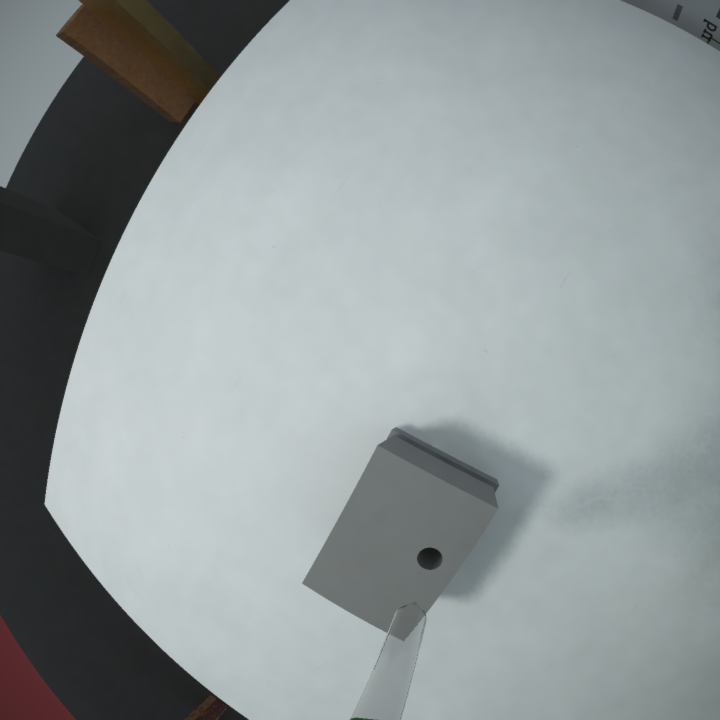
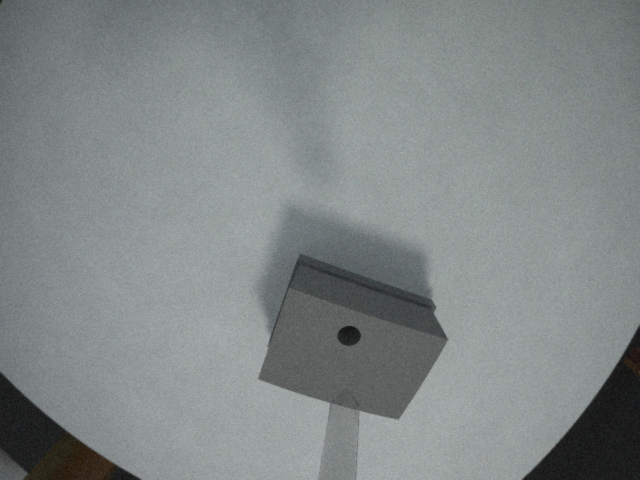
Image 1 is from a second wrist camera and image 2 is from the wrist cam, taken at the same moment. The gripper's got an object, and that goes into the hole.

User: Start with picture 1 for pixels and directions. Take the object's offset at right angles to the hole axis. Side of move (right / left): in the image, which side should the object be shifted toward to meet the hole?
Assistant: Right
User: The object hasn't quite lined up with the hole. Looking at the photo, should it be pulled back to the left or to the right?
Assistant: It should be pulled back to the right.
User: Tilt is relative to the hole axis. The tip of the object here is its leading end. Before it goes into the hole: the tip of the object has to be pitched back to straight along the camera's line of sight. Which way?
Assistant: Toward the lens
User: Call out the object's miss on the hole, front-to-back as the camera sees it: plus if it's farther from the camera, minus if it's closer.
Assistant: -1.2 mm
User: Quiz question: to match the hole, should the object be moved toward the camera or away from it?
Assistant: Away from it
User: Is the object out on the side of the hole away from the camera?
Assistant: No
